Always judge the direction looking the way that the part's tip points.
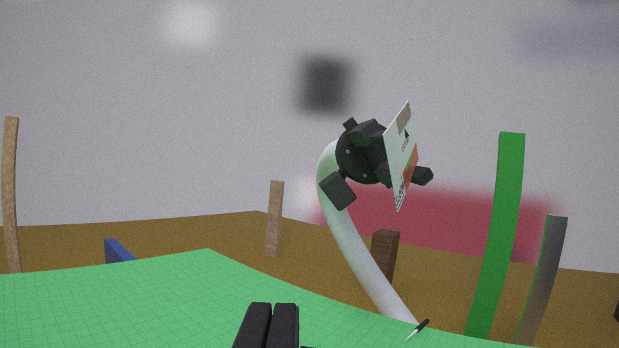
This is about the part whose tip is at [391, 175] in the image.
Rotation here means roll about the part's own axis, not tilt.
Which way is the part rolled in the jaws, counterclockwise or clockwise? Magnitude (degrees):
24° counterclockwise
